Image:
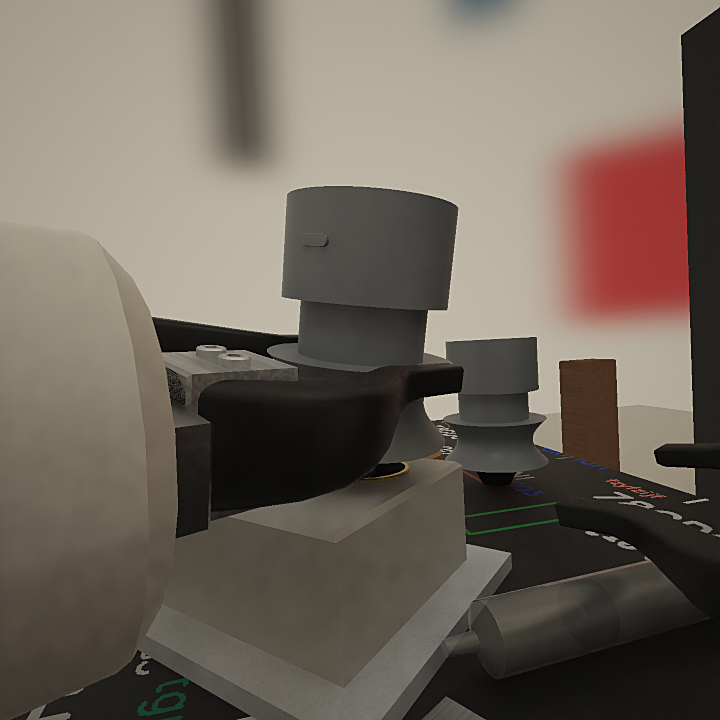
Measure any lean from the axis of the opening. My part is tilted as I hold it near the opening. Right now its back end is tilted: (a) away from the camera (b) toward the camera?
b
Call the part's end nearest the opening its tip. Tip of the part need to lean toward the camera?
Yes
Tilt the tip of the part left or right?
Right
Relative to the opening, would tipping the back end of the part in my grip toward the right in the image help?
No
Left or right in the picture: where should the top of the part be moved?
Left
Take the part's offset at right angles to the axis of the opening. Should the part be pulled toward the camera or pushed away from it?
pushed
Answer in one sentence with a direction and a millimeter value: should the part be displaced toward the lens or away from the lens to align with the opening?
It should be displaced 6.7 mm away from the lens.
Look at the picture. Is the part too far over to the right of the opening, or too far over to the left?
left
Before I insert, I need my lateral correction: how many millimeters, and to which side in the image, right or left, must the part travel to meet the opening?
6.1 mm, right
